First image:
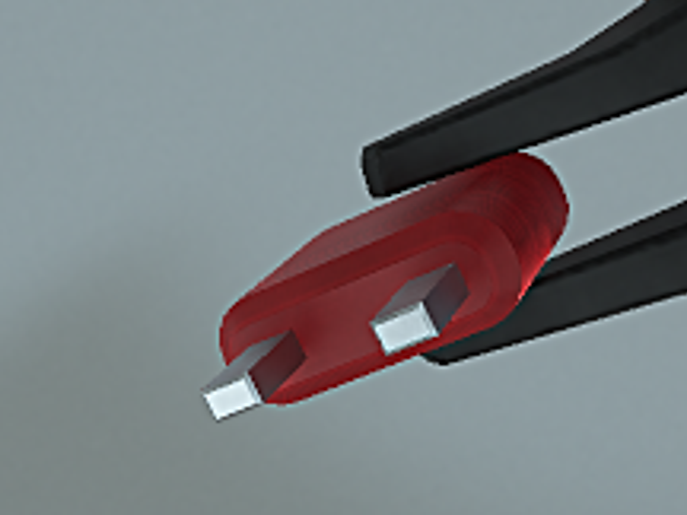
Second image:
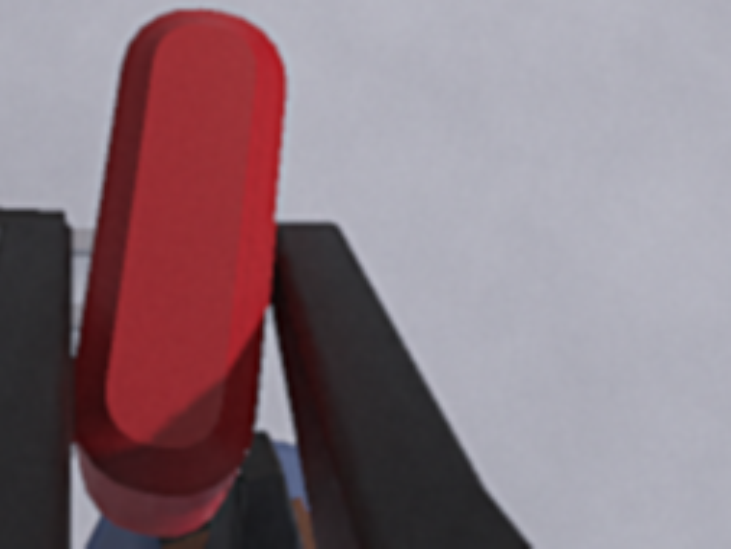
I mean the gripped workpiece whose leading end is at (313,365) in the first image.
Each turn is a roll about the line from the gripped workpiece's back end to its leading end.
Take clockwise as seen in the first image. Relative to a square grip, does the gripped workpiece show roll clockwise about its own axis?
No
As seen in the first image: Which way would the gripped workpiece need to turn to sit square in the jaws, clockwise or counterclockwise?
Clockwise
